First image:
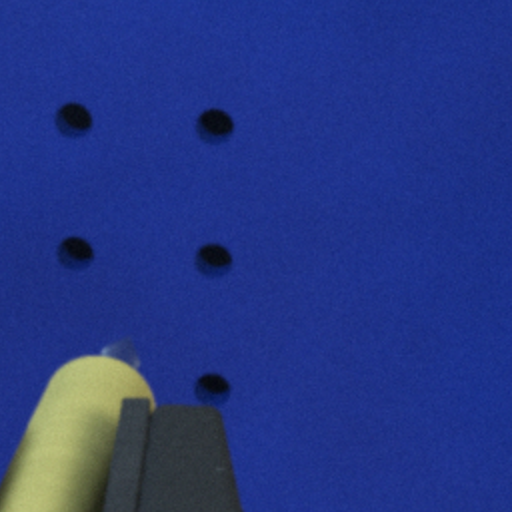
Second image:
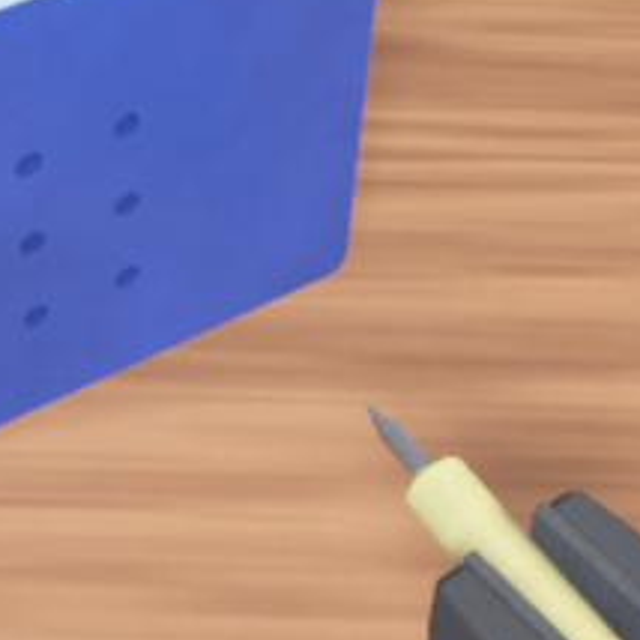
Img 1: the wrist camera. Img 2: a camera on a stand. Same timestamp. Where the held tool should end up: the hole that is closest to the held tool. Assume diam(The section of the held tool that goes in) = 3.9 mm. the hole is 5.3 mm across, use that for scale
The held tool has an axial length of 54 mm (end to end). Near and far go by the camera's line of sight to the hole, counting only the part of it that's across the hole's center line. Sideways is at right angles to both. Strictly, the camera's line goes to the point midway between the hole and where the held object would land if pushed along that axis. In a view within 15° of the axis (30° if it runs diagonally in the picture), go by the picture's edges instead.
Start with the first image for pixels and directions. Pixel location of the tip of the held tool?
(128, 338)
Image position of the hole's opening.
(214, 127)
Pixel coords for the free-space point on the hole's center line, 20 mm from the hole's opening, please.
(195, 172)
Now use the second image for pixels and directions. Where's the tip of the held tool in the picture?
(368, 407)
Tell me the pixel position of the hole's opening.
(126, 126)
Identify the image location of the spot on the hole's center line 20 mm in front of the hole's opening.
(187, 195)
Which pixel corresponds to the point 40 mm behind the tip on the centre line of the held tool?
(534, 599)
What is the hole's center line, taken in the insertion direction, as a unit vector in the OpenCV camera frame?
[-0.52, -0.59, 0.62]
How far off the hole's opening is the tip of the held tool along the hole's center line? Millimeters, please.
72 mm
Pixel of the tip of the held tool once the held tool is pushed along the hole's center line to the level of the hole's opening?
(126, 128)
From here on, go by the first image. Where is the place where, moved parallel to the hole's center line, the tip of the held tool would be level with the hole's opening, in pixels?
(214, 131)
